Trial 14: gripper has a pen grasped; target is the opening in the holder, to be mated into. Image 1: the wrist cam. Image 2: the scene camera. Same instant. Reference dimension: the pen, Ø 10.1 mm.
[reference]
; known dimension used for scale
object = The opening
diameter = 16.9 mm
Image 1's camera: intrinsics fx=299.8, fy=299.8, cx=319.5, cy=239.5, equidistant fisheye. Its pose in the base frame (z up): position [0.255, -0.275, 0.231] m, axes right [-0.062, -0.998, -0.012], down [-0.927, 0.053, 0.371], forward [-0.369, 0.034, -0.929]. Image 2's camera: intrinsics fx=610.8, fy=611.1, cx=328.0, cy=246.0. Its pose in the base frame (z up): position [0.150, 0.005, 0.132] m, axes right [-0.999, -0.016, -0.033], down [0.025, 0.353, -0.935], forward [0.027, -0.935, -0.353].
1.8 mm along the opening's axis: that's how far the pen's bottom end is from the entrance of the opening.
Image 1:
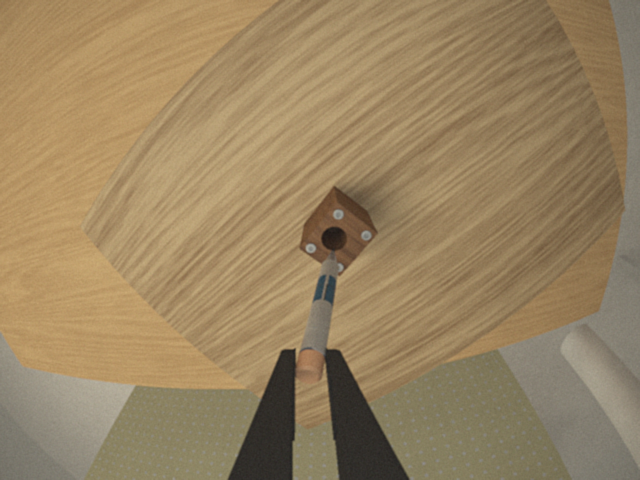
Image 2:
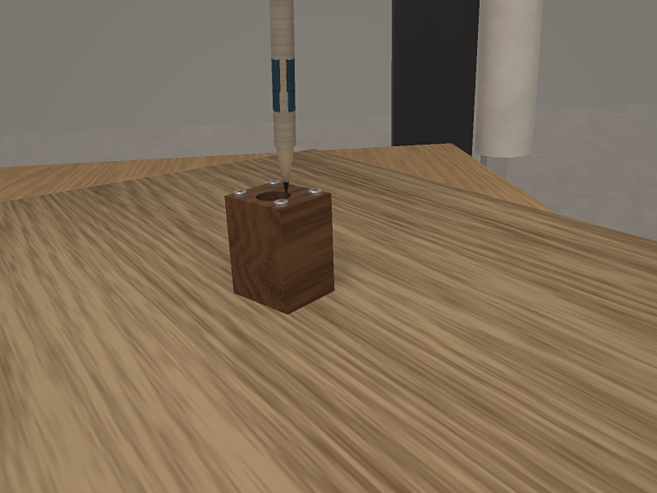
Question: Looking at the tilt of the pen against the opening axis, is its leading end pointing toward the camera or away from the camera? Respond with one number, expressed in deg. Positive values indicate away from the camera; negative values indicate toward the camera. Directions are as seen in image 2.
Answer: 7
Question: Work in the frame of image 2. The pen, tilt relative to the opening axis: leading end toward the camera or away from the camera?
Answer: away
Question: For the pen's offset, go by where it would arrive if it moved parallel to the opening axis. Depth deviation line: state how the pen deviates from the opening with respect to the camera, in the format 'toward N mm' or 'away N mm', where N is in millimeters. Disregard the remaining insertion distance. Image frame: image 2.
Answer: toward 1.4 mm
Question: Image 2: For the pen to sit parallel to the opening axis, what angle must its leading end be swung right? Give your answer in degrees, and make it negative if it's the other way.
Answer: 2
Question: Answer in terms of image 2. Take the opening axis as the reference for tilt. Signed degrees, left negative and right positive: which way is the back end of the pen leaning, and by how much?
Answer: +2°
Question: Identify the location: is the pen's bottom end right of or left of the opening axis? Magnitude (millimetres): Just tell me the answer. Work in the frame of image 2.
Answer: right, 6.2 mm
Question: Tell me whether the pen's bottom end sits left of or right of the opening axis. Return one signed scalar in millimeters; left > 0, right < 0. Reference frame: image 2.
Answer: -6.2
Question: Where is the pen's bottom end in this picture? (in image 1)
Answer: (333, 249)
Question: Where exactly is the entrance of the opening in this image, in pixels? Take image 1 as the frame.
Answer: (334, 238)
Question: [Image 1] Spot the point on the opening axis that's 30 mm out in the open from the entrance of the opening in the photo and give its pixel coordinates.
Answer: (335, 258)
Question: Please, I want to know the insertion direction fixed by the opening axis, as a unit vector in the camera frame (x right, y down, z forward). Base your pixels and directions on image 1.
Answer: [0.01, -0.37, 0.93]
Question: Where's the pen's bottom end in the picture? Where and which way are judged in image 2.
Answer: (286, 192)
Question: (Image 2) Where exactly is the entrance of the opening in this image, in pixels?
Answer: (273, 196)
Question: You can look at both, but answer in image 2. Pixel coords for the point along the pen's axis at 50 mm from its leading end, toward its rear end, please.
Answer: (283, 87)
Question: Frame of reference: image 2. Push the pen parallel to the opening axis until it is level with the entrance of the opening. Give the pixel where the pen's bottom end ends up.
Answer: (286, 196)
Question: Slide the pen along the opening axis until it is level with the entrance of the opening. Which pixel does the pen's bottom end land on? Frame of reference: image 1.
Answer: (333, 247)
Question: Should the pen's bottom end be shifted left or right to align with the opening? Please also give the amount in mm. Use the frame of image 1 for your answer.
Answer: right, 0.9 mm
